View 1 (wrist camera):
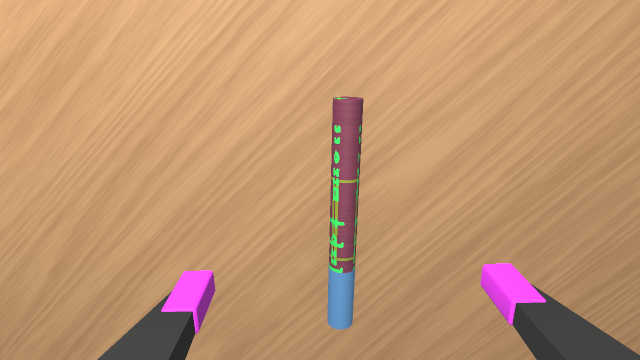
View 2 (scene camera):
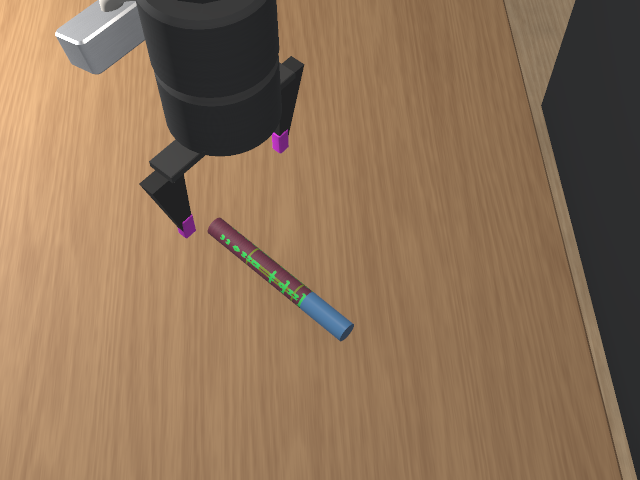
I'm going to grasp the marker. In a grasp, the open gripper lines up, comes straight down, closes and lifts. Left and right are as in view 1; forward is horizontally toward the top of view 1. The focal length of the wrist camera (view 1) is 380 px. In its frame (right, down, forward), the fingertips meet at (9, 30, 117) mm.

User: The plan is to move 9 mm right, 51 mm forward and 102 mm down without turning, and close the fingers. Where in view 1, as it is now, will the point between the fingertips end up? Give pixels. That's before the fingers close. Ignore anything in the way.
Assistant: (349, 82)

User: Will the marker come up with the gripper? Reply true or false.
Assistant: false

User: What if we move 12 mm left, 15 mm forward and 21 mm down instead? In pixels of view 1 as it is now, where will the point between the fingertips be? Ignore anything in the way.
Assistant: (308, 207)

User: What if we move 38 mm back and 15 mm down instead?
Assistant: (342, 342)

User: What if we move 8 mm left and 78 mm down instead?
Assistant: (318, 190)

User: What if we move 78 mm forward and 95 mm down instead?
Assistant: (334, 24)

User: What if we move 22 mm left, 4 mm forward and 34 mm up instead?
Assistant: (262, 348)

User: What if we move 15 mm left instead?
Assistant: (300, 278)
